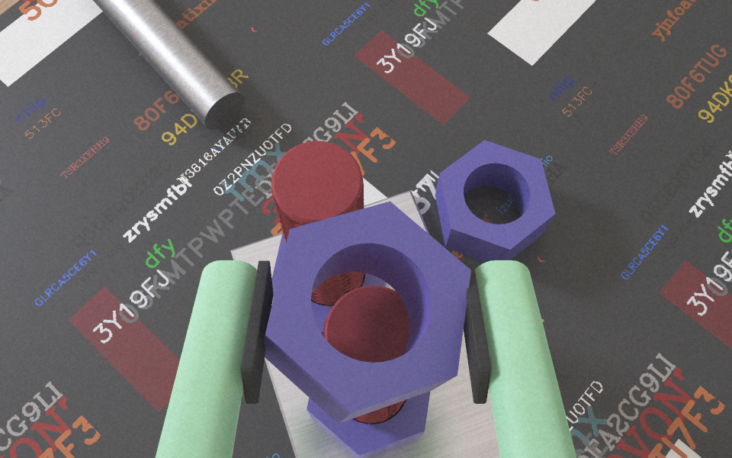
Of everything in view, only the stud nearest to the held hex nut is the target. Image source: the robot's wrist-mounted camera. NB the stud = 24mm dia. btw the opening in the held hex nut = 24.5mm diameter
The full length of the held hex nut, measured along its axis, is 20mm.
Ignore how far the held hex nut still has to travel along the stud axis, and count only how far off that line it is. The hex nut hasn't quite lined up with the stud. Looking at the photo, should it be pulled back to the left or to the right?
It should be pulled back to the right.

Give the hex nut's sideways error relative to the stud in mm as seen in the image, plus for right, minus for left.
-4 mm

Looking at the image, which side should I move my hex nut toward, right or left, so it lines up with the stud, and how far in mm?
Right, 4 mm

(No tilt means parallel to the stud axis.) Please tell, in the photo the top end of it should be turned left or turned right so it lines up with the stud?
left
